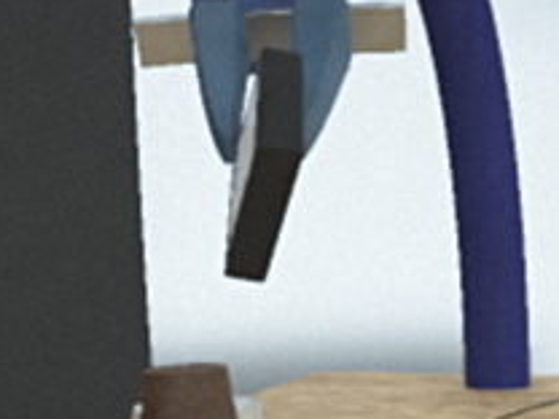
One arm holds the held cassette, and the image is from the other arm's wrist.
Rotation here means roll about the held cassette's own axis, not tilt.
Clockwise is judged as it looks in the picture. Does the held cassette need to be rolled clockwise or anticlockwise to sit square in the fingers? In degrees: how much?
anticlockwise, 17 degrees

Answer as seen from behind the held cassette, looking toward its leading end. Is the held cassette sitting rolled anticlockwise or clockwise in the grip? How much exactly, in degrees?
anticlockwise, 17 degrees

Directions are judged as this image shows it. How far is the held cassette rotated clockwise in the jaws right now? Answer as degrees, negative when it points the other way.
17
